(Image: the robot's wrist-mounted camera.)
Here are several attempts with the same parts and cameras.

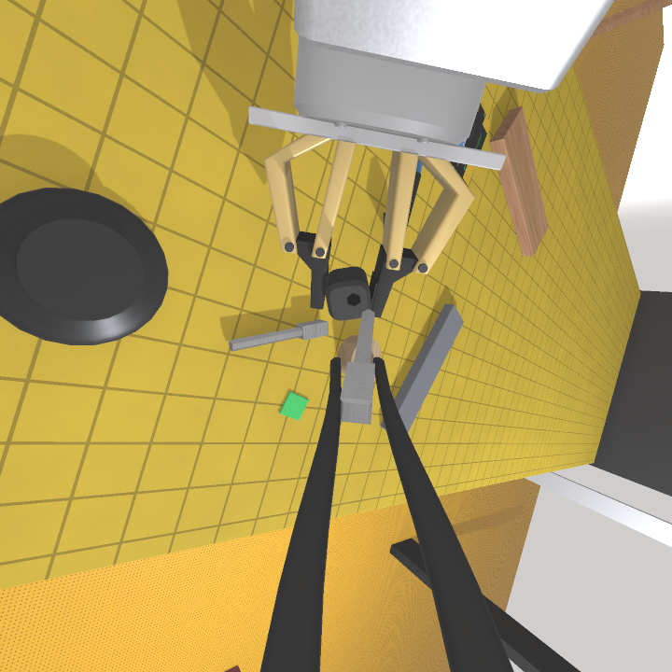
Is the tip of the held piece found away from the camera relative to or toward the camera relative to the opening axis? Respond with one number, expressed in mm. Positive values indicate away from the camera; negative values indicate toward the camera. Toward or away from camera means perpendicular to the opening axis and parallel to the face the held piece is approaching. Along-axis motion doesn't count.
+5
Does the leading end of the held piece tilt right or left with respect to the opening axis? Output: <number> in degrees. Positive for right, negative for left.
+8
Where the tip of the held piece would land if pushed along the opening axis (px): (367, 307)
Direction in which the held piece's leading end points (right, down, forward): [0.14, -0.49, 0.86]

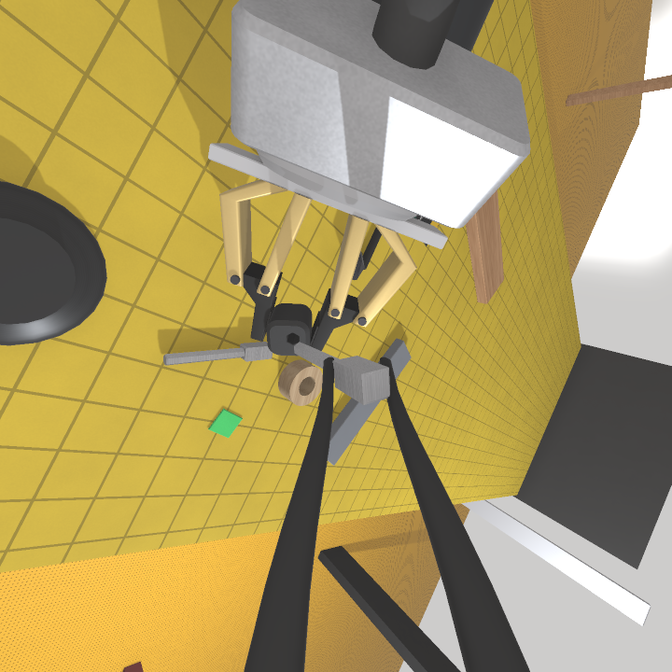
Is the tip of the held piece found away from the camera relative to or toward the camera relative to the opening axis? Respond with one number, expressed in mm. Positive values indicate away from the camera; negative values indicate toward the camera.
-2
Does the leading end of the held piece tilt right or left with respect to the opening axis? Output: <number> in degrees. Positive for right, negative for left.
-20
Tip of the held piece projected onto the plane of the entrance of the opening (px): (301, 337)
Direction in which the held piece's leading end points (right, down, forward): [-0.44, -0.13, 0.89]

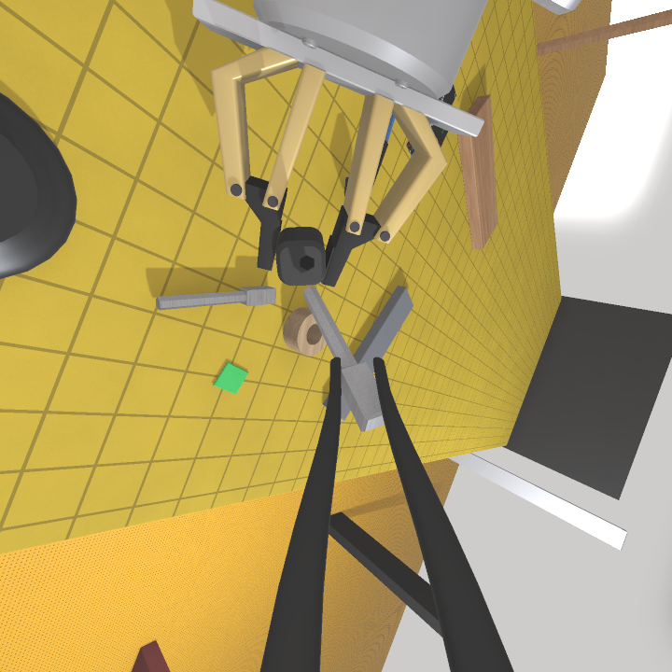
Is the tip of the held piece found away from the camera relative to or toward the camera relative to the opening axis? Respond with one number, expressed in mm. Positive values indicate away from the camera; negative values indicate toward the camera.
+11
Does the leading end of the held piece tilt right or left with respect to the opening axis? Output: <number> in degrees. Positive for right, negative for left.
-17
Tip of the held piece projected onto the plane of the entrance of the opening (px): (309, 285)
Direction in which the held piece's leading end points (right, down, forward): [-0.37, -0.70, 0.61]
